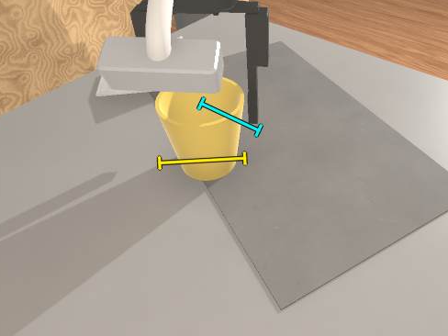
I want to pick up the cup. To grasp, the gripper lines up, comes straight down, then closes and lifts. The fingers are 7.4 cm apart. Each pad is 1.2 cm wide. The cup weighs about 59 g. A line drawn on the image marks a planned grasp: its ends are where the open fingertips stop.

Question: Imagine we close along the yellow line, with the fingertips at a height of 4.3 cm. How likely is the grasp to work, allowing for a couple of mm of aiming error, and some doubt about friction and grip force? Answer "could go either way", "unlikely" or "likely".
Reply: unlikely
